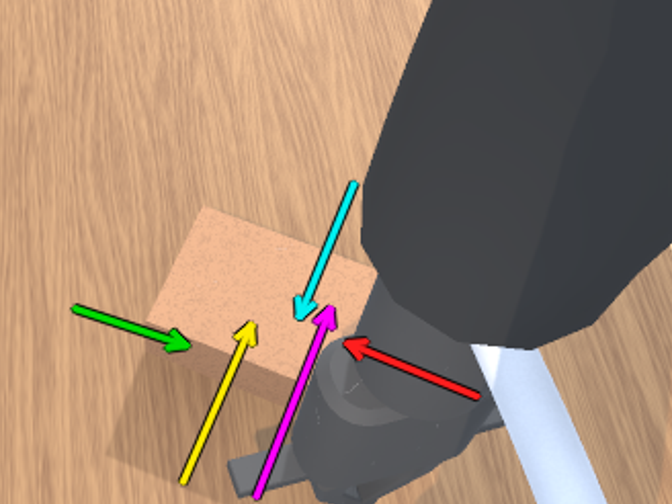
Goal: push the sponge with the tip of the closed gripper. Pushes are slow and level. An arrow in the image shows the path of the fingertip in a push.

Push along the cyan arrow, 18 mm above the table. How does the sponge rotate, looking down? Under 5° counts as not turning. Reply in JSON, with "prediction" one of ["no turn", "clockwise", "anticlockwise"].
{"prediction": "clockwise"}
